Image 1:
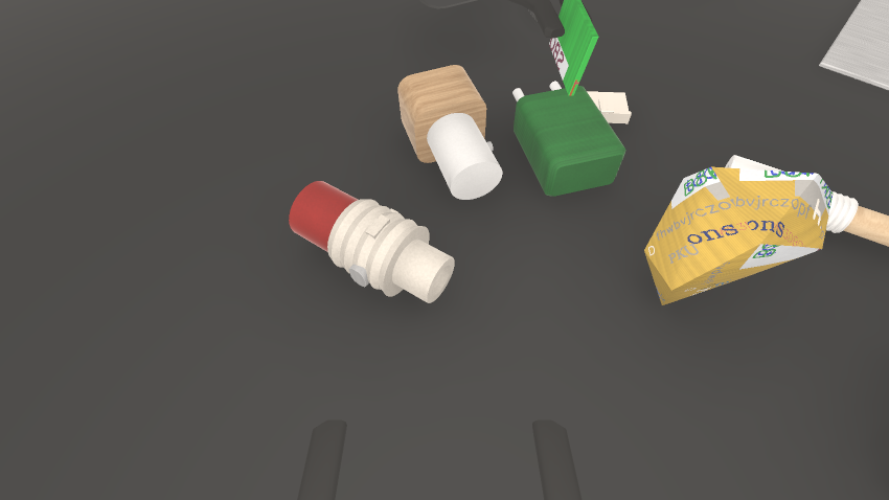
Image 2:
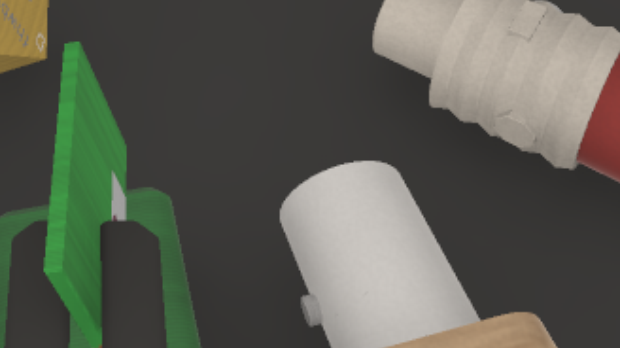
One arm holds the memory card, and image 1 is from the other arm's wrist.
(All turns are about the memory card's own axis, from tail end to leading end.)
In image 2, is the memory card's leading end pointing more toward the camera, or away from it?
away

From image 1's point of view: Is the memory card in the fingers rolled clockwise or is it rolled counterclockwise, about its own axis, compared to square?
clockwise
